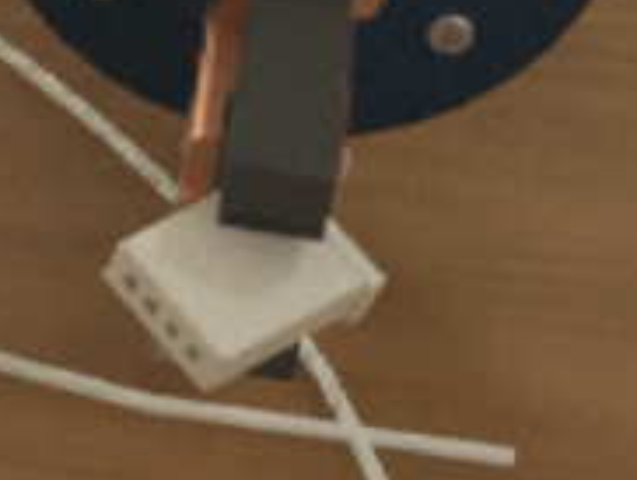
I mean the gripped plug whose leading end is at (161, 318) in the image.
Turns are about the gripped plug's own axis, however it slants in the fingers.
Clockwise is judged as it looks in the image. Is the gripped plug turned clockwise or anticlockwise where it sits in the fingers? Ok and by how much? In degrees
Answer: clockwise, 17.8°
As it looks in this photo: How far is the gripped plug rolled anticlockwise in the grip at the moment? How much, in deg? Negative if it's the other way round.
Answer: -17.8
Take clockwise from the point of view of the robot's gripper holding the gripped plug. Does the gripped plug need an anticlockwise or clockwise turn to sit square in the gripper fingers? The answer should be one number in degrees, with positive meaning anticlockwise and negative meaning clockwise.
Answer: -17.8
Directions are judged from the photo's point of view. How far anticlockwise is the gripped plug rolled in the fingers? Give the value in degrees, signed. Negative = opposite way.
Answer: -17.8
